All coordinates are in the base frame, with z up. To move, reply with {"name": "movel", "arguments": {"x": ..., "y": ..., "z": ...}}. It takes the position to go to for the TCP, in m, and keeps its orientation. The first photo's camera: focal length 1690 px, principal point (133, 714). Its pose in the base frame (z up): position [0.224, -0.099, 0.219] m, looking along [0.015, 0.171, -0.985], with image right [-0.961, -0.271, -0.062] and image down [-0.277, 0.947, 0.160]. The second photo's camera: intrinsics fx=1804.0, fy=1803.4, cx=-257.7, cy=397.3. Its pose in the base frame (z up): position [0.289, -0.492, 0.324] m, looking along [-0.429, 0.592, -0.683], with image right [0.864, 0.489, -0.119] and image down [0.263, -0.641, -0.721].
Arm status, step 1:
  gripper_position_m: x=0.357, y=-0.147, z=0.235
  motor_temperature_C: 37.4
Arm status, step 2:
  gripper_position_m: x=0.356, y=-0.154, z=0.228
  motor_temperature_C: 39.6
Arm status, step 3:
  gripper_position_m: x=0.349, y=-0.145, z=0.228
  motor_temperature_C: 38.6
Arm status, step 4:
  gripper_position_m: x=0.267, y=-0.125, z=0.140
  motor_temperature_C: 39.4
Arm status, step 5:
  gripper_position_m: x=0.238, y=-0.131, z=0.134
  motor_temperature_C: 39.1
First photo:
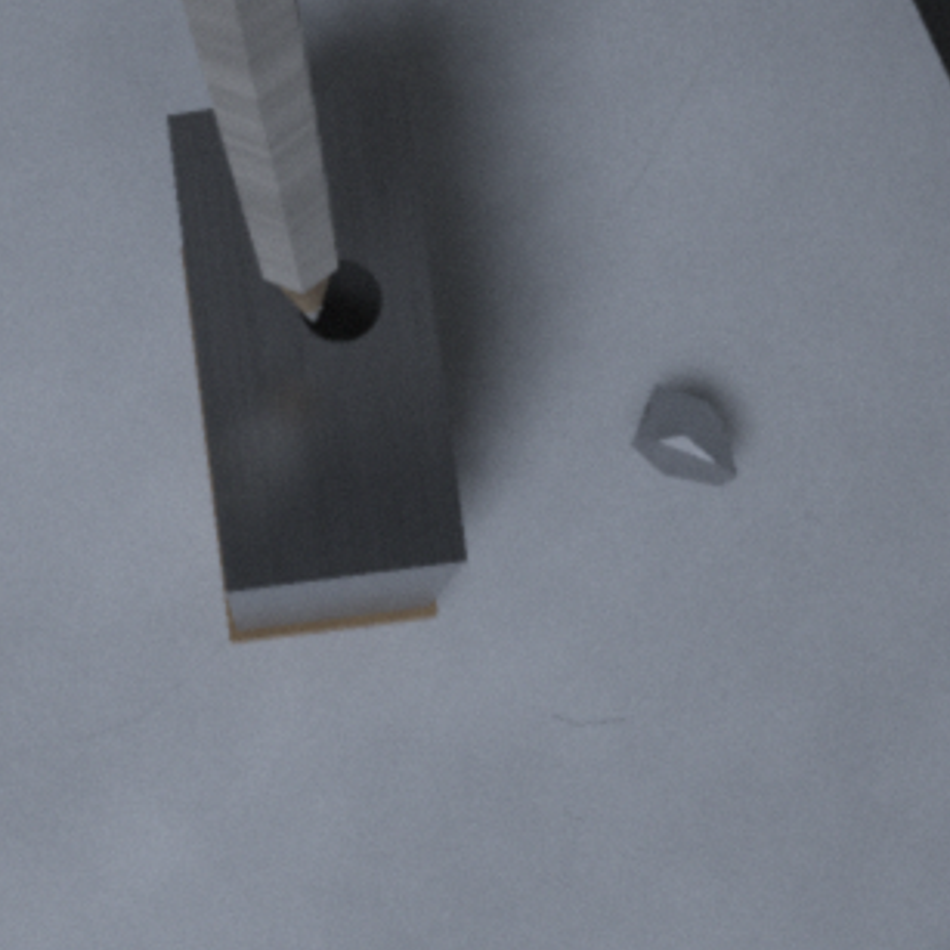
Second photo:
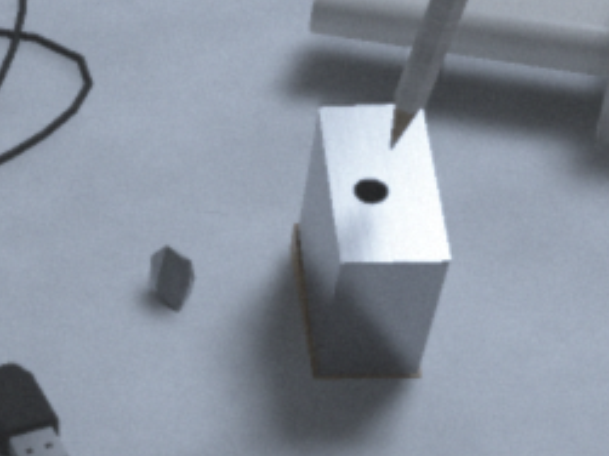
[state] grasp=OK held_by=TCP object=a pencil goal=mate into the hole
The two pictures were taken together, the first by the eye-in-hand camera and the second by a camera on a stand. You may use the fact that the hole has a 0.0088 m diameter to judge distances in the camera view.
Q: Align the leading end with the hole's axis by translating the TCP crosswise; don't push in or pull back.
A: {"name": "movel", "arguments": {"x": 0.236, "y": -0.136, "z": 0.133}}
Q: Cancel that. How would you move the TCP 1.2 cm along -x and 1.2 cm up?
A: {"name": "movel", "arguments": {"x": 0.226, "y": -0.131, "z": 0.146}}
